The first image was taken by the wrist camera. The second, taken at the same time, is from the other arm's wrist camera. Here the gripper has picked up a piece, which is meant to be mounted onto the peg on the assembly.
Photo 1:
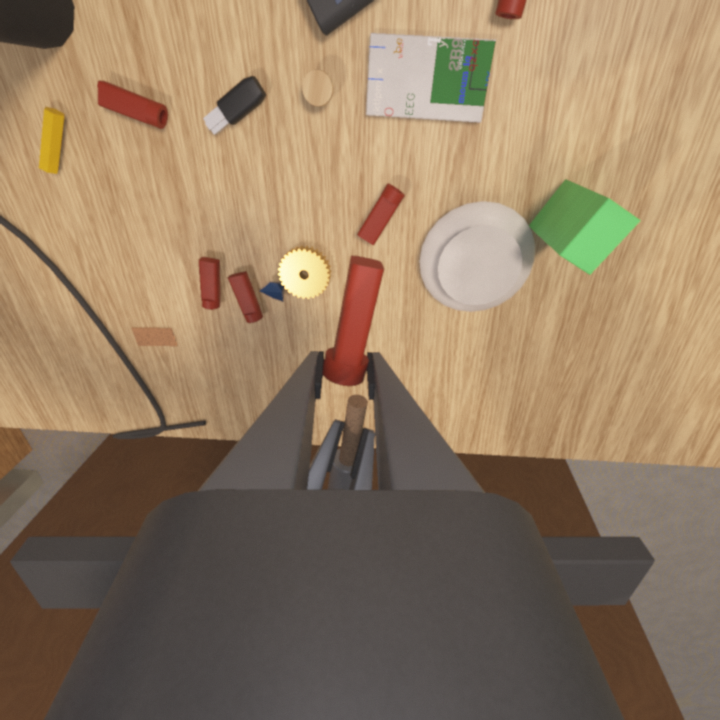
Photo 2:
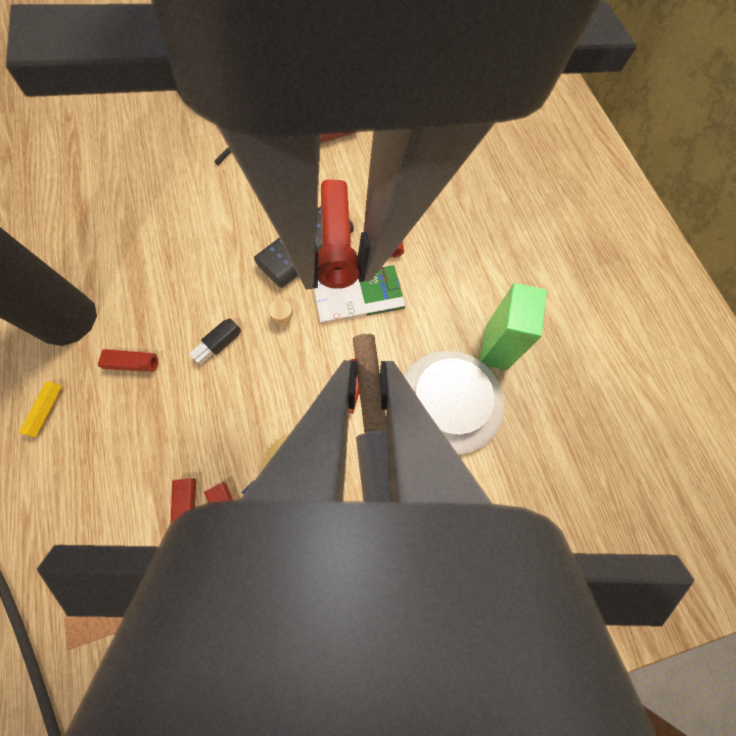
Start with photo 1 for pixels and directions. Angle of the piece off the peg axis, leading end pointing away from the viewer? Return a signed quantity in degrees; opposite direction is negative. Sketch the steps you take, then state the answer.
If it were straight, the piece would be seen about 52° from end-on
It's seen about 63° from end-on
Its back end leans 63 - 52 = 11° away from the viewer, so its leading end points toward the viewer
So: -11
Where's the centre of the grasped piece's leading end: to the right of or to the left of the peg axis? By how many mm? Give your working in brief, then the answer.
Leading end at (343, 375), peg at (357, 401)
Gap along the axis ≈ 21.4 mm
Pushed straight on, it lands at (337, 417)
Its miss has a component of 17.7 px to the left
Scale that way ≈ 2.39 px/mm
Offset = 17.7 / 2.39 = 7.4 mm
So: 7.4 mm left
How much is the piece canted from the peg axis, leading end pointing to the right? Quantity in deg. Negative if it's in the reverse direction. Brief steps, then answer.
Leading end at (343, 375)
30 mm back along its center line: (359, 299)
If it were straight, that would be at (352, 305)
The difference has a component of 5.3 px to the right
At about 2.95 px/mm, that's 5.3 / 2.95 = 1.8 mm
Its back end leans asin(1.8 / 30) = 3° that way, so its leading end points to the left
So: -3
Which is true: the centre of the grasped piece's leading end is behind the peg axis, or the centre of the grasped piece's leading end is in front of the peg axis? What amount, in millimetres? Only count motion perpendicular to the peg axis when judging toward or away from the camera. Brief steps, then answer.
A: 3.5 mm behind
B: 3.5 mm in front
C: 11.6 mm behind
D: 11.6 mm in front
Photo 1: leading end at (343, 375), peg at (357, 401)
Photo 2: leading end at (337, 275), peg at (363, 337)
Let g be the gap along the axis, d the offset away from photo 1's camera, and s the offset to the right in photo 1
s ≈ -7.4 mm
In photo 1 it looks 8.4 mm out along the axis: 0.76 g + 0.66 d + 0.02 s = 8.4
In photo 2 it looks 24.3 mm out along the axis: 0.94 g - 0.35 d - 0.03 s = 24.3
Solving: g = 21.3 mm, d = -11.6 mm
So: D
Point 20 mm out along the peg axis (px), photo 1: (364, 363)
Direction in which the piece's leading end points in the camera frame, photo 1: [-0.20, 0.89, 0.40]
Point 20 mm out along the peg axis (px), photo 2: (357, 291)
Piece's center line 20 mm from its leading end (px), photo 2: (335, 236)
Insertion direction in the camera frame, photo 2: [0.13, 0.95, -0.28]
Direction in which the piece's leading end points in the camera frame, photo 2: [0.07, 0.88, -0.46]
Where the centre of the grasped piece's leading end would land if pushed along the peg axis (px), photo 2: (344, 328)
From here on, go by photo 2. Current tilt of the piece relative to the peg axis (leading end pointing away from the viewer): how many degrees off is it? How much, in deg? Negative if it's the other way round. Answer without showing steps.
-11
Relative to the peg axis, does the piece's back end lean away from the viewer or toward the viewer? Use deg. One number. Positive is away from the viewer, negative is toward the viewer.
+11
